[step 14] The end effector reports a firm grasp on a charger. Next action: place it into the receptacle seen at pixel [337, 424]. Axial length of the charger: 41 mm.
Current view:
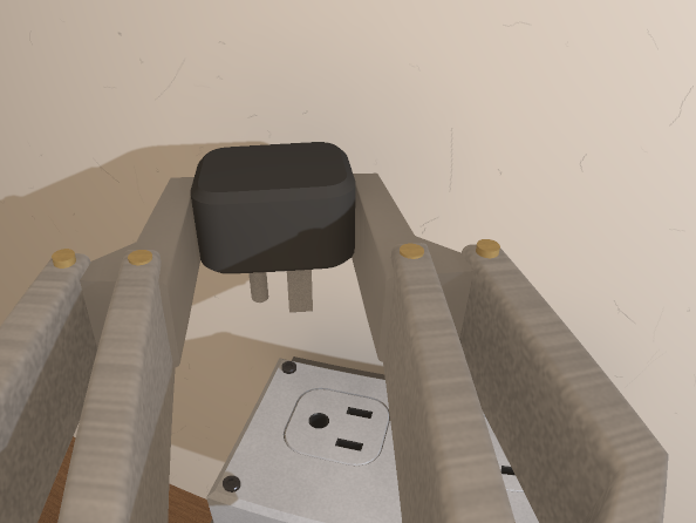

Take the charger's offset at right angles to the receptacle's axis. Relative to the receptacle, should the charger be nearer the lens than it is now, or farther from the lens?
Nearer

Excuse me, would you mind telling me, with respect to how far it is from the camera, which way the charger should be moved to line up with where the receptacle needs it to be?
Nearer the camera

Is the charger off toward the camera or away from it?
away

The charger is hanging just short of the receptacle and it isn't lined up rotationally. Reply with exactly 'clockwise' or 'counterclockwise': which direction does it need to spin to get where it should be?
clockwise

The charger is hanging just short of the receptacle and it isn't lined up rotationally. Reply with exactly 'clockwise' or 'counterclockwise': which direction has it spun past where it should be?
counterclockwise

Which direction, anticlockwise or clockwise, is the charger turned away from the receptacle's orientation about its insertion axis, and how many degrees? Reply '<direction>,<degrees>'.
anticlockwise,21

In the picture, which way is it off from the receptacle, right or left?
left
